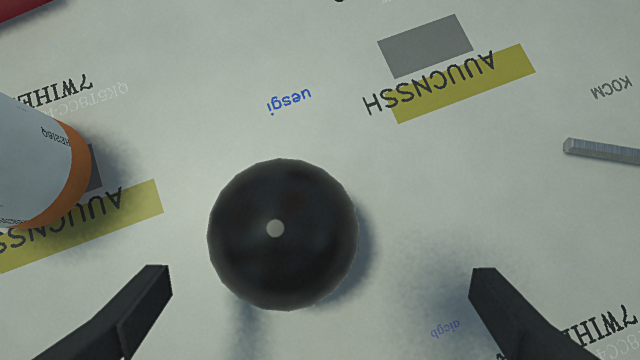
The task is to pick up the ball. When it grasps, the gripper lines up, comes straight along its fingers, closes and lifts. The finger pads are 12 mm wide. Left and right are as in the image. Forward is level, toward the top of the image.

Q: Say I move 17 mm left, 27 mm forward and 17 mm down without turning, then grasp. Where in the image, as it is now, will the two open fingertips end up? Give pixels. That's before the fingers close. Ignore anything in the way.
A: (153, 207) and (405, 210)

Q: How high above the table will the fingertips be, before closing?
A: 38 mm

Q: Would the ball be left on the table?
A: No

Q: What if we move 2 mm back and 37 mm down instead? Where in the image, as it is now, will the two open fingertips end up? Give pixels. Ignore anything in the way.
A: (205, 277) and (435, 279)

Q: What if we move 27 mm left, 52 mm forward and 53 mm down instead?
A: (172, 168) and (367, 170)

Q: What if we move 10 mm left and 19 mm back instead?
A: (137, 339) and (446, 342)
